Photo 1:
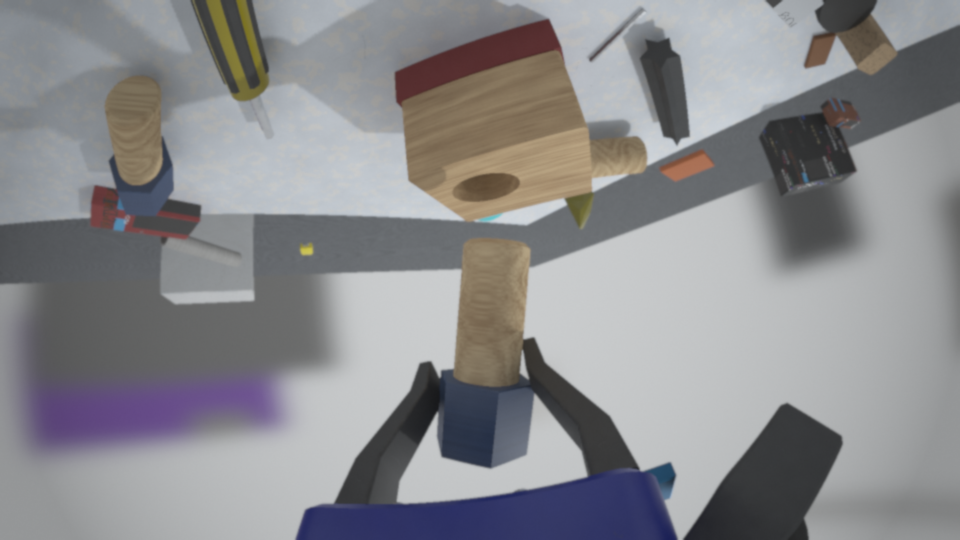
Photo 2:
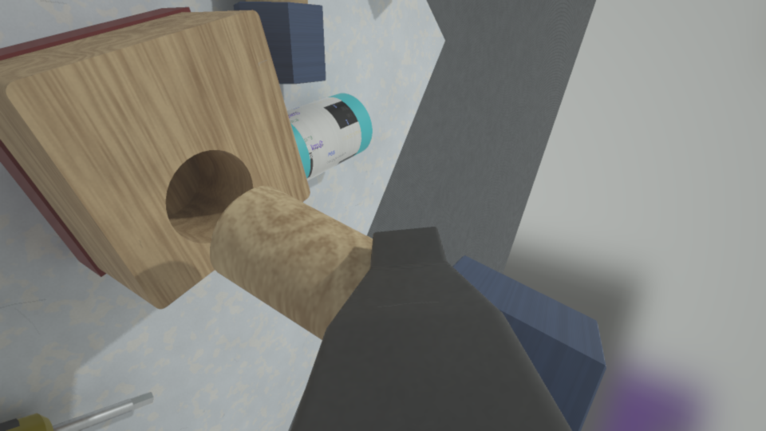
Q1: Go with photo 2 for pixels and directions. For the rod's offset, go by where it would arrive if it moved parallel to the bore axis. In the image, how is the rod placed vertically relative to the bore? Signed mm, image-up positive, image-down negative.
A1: -6 mm

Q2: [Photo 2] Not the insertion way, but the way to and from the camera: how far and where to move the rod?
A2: 8 mm farther from the camera

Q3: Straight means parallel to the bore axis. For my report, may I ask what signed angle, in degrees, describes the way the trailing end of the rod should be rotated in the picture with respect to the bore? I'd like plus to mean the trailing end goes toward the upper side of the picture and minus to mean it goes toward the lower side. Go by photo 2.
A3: +7.2°

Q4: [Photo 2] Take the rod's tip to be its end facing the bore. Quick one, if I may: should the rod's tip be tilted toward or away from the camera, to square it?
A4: Away

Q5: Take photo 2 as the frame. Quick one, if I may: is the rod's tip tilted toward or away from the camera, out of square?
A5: Toward
